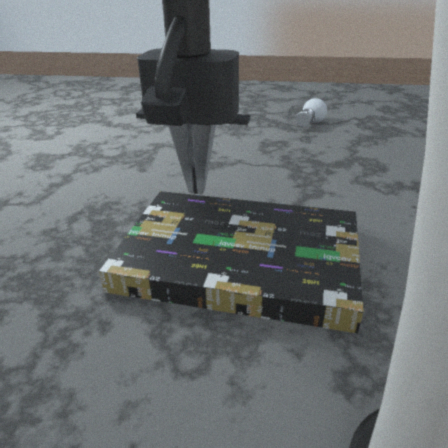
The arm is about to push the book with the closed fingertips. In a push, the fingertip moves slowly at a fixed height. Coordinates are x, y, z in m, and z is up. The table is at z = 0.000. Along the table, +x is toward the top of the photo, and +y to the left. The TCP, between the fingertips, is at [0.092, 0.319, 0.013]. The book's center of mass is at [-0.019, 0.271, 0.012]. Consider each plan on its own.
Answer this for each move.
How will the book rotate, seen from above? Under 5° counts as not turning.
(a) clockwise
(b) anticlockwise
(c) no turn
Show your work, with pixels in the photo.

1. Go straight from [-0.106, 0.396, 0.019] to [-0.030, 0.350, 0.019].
Center of mass: [240, 248]
Path: [82, 310] to [155, 250]
Looking along the push, its line passes 0.061 m left of the center of mass.
Pushing on the left turns it clockwise.
Answer: a

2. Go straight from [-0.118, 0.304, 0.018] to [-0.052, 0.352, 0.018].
Center of mass: [240, 248]
Path: [201, 322] to [149, 266]
Looking along the push, its line passes 0.085 m left of the center of mass.
Pushing on the left turns it clockwise.
Answer: a

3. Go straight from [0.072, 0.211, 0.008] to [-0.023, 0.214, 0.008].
Center of mass: [240, 248]
Path: [289, 203] to [300, 254]
Looking along the push, its line passes 0.057 m left of the center of mass.
Pushing on the left turns it clockwise.
Answer: a

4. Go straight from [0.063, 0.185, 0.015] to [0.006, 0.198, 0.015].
Center of mass: [240, 248]
Path: [314, 201] to [312, 230]
Looking along the push, its line passes 0.066 m left of the center of mass.
Pushing on the left turns it clockwise.
Answer: a

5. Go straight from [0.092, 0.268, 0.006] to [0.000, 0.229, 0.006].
Center of mass: [240, 248]
Path: [239, 196] to [281, 241]
Looking along the push, its line passes 0.046 m left of the center of mass.
Pushing on the left turns it clockwise.
Answer: a
